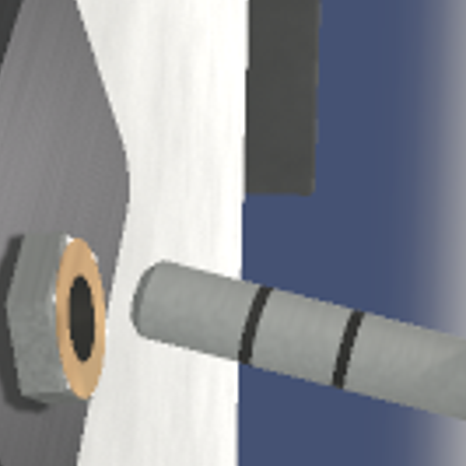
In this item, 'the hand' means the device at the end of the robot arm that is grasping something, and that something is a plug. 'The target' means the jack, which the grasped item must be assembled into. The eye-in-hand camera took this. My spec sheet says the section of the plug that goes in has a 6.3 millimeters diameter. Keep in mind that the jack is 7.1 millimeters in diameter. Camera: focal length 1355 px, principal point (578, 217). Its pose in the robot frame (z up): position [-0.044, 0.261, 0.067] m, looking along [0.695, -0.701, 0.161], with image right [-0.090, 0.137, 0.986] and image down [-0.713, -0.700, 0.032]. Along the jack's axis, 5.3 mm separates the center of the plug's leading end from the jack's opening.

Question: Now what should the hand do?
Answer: Swing the plug's tail end 19° up in the image, pivoting on its tip. Shift the plug 1.5 mm down in the image and 1.9 mm away from the camera. Then guide it straight in.

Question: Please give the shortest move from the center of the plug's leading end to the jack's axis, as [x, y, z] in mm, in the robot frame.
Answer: [0.2, -2.4, 0.3]

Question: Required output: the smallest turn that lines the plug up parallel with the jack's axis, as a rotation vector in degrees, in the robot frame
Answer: [-13, 14, -2]

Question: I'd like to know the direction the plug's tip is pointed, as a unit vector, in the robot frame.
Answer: [0.23, 0.08, -0.97]

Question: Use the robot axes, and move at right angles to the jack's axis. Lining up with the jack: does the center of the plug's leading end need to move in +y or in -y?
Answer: -y
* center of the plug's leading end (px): (141, 295)
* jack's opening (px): (81, 318)
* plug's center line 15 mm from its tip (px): (324, 343)
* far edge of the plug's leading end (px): (148, 295)
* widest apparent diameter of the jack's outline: 88 px
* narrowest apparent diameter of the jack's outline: 27 px
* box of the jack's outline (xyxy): [67, 274, 94, 362]
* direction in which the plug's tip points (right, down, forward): [-0.96, -0.26, -0.05]
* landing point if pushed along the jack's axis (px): (73, 300)
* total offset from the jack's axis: 2.5 mm
